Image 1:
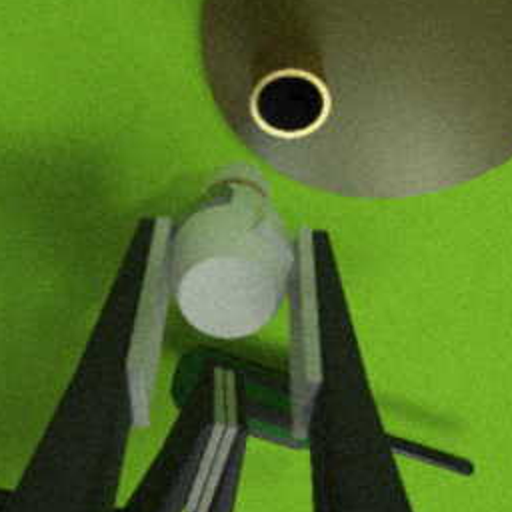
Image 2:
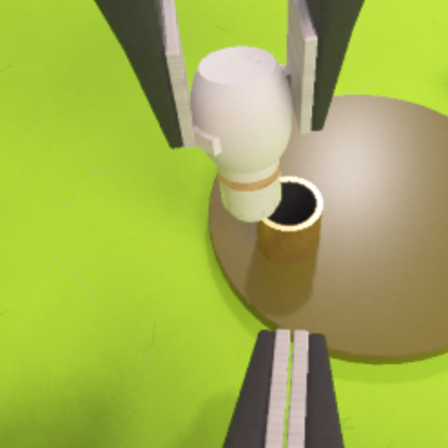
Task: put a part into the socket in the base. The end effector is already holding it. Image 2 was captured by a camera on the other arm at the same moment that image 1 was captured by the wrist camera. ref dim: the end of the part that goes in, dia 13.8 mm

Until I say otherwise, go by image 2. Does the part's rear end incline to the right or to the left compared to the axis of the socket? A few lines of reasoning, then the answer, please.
Tip at [252, 206]
30 mm back along its center line: [240, 95]
If it were straight, that would be at [246, 113]
The difference has a component of 6.2 px to the left
At about 4.99 px/mm, that's 6.2 / 4.99 = 1.2 mm
Its rear end leans asin(1.2 / 30) = 2° that way, so its tip points to the right
=> Left
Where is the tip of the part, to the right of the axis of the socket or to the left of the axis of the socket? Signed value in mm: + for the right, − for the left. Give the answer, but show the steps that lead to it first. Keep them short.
Tip at [252, 206], socket at [288, 202]
Gap along the axis ≈ 15.6 mm
Pushed straight in, it lands at [255, 243]
Its miss has a component of 34.5 px to the left
Scale that way ≈ 3.83 px/mm
Offset = 34.5 / 3.83 = 9.0 mm
=> -9.0
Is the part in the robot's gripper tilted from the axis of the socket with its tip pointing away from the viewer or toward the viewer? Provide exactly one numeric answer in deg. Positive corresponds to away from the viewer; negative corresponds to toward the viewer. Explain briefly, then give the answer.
If it were straight, the part would be seen about 37° from end-on
It's seen about 49° from end-on
Its rear end leans 49 - 37 = 12° away from the viewer, so its tip points toward the viewer
=> -12
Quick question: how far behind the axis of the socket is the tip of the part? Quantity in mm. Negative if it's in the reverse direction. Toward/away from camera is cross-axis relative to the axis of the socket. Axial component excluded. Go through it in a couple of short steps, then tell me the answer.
Image 2: tip at [252, 206], socket at [288, 202]
Image 1: tip at [238, 184], socket at [290, 104]
Let g be the gap along the axis, d the offset away from image 2's camera, and s the offset to the right in image 2
s ≈ -9.0 mm
In image 2 it looks -0.8 mm out along the axis: 0.61 g + 0.79 d + 0.04 s = -0.8
In image 1 it looks 16.4 mm out along the axis: 0.53 g - 0.81 d + 0.24 s = 16.4
Solving: g = 15.7 mm, d = -12.7 mm
=> -12.7
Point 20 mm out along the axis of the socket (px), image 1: [293, 158]
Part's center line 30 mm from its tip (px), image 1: [229, 270]
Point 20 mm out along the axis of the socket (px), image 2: [289, 152]
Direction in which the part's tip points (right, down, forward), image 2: [0.03, 0.77, 0.64]
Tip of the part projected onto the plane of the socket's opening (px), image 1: [240, 141]
